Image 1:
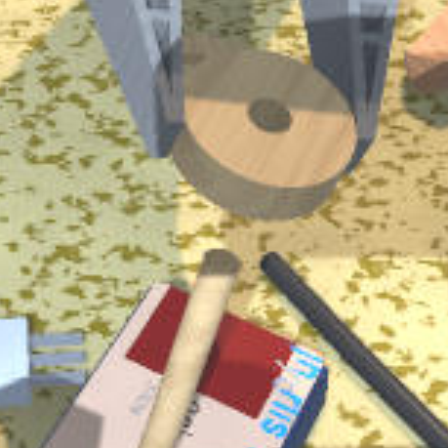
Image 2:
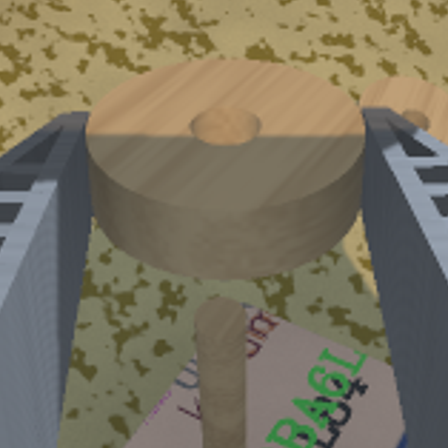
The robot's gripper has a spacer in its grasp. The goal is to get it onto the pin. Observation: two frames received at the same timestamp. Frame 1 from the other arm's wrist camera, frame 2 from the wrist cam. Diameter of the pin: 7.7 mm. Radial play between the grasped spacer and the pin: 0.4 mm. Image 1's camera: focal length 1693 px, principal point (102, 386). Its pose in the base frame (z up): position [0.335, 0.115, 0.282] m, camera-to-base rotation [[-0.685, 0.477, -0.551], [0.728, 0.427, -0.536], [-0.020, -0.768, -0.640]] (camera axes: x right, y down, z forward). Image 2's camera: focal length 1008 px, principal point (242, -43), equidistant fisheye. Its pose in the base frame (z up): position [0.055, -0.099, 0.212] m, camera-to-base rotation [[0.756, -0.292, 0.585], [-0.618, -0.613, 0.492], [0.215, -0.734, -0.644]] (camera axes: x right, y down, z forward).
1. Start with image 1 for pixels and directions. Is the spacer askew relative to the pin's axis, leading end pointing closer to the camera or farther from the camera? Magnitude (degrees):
10° farther

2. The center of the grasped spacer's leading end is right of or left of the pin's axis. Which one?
Left
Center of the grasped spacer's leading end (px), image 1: (253, 151)
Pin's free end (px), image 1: (222, 261)
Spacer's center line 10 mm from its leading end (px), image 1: (269, 116)
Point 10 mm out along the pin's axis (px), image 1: (235, 223)
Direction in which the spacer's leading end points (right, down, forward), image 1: [-0.22, 0.53, 0.82]
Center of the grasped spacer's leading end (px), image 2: (226, 193)
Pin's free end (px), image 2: (220, 317)
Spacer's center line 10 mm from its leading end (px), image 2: (225, 127)
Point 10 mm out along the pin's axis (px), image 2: (219, 276)
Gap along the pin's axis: 27.6 mm
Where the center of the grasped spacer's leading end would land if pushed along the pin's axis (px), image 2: (228, 320)
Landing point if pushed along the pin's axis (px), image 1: (216, 258)

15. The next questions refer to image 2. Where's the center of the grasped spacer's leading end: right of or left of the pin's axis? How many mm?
1.2 mm right

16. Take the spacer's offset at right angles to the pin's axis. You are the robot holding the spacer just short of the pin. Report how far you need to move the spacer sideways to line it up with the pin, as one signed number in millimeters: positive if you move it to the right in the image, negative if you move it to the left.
-1.2 mm
